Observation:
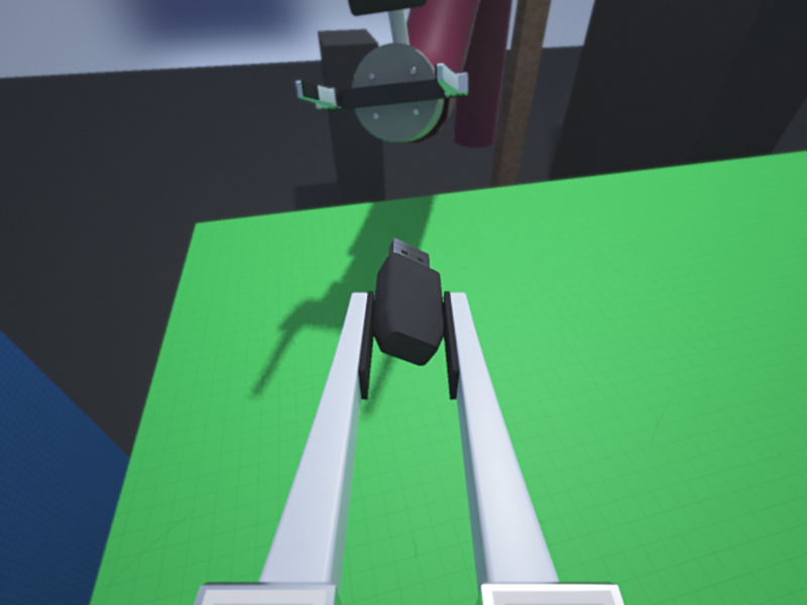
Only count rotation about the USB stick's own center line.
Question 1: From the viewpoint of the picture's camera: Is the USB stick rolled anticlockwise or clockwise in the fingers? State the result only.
clockwise
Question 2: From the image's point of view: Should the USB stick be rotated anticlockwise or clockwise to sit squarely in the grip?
anticlockwise
